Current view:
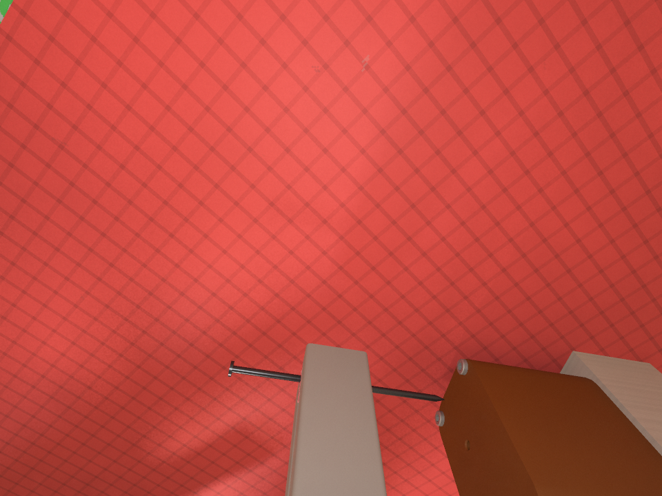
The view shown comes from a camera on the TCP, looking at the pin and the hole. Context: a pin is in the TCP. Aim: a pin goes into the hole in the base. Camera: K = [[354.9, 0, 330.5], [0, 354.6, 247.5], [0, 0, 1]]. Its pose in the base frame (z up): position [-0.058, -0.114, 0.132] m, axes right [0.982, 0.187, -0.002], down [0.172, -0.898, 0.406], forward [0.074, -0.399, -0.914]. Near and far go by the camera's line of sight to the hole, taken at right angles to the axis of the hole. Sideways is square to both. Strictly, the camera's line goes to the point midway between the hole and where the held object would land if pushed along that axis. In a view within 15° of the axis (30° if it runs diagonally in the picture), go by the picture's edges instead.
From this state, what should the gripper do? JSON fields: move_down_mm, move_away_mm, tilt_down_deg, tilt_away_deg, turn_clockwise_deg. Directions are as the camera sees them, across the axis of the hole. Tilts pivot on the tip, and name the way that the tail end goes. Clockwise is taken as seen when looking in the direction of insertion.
{"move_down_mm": 14.8, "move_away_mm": 10.2, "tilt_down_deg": 0, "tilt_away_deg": 5, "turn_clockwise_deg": 0}
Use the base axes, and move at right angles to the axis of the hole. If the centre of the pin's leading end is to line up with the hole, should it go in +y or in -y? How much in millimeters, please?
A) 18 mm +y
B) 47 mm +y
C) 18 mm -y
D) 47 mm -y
C
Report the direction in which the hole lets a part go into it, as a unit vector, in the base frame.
[1.00, 0.00, 0.00]
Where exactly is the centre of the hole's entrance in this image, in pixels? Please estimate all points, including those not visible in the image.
(467, 445)
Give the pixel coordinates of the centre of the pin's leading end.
(444, 399)
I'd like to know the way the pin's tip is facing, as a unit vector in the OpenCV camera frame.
[0.97, 0.20, 0.16]
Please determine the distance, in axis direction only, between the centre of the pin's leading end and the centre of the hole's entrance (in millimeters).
14
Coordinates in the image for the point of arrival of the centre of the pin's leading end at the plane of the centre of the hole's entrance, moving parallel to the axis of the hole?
(479, 404)
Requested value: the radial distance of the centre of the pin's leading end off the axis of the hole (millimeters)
18
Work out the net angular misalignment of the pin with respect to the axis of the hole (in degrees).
5.2
